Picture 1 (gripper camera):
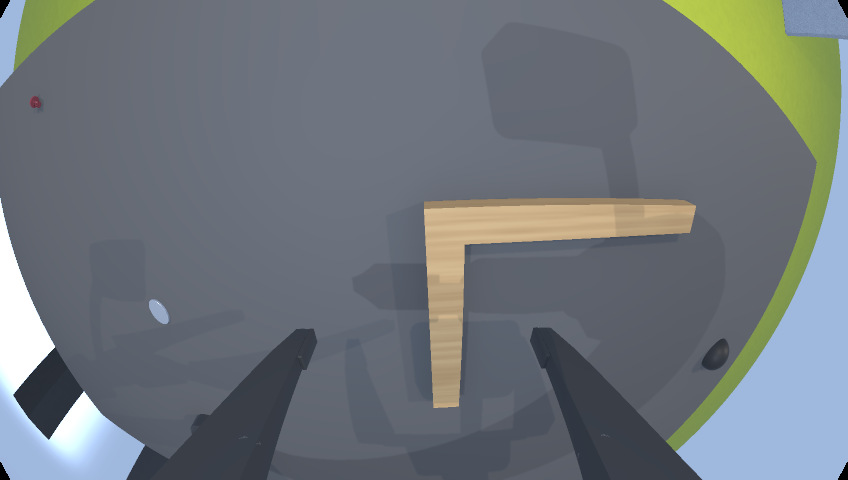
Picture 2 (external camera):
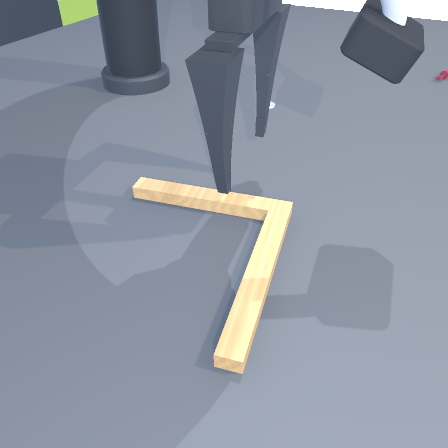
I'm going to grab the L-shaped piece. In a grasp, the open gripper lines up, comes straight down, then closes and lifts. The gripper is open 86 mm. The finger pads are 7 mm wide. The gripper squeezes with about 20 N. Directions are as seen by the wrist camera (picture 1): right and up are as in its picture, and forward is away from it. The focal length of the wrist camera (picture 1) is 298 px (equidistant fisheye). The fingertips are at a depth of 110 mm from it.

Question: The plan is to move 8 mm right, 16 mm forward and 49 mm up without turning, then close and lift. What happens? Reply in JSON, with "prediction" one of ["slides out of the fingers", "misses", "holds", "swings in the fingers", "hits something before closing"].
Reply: {"prediction": "hits something before closing"}

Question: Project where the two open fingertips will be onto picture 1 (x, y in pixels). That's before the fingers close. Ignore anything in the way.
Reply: (342, 214) and (538, 214)
